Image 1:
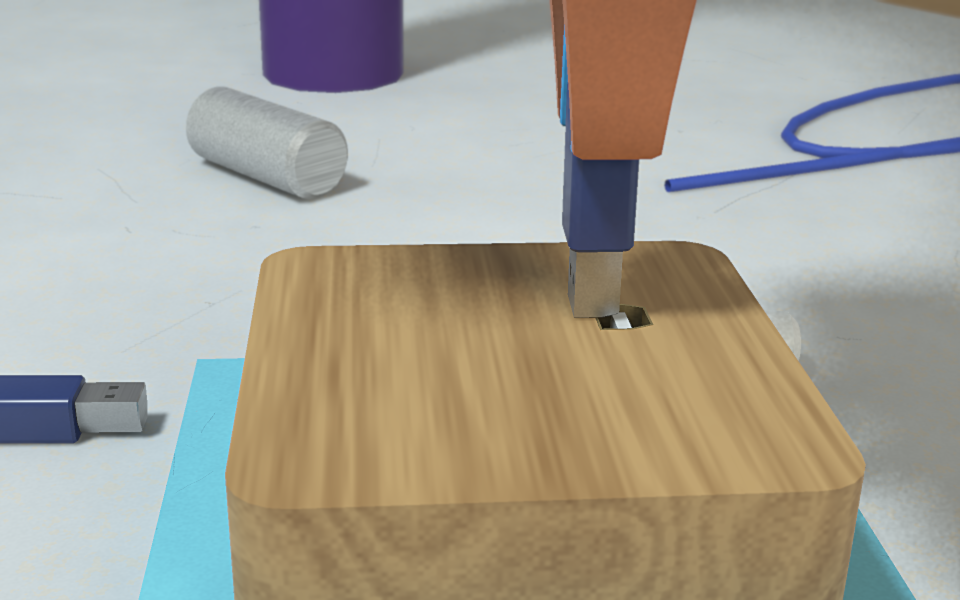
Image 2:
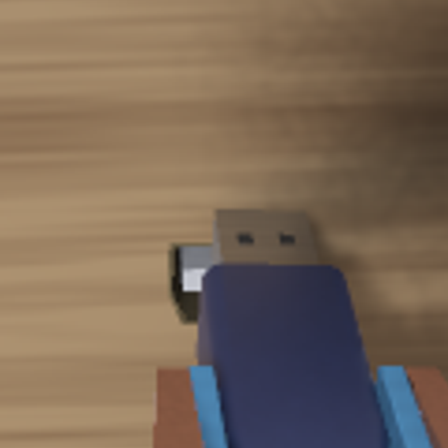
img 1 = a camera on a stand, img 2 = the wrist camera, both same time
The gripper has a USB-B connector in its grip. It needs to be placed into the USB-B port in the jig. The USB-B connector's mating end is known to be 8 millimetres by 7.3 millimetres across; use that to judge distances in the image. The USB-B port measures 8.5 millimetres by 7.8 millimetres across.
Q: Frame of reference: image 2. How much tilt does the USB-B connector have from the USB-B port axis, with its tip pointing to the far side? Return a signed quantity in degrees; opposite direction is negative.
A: +1.4

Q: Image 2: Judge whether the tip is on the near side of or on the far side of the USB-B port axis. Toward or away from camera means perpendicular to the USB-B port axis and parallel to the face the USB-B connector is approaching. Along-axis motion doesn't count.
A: Near side

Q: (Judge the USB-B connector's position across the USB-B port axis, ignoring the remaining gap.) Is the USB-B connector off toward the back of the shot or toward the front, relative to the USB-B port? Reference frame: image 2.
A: Toward the front

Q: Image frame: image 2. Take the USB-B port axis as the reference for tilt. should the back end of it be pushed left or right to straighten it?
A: right

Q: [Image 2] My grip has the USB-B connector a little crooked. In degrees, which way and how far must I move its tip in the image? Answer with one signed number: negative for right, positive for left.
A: 1.6°
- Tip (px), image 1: (593, 306)
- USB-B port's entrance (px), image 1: (622, 316)
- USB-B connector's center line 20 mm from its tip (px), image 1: (599, 189)
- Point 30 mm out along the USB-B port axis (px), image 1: (635, 132)
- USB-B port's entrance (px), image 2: (219, 283)
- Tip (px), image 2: (256, 245)
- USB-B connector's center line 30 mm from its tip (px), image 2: (292, 439)
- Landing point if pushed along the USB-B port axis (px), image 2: (256, 243)
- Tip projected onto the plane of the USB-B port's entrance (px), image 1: (593, 308)

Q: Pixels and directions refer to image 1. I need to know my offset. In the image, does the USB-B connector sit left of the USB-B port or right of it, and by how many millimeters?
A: Left of it, 4.6 mm
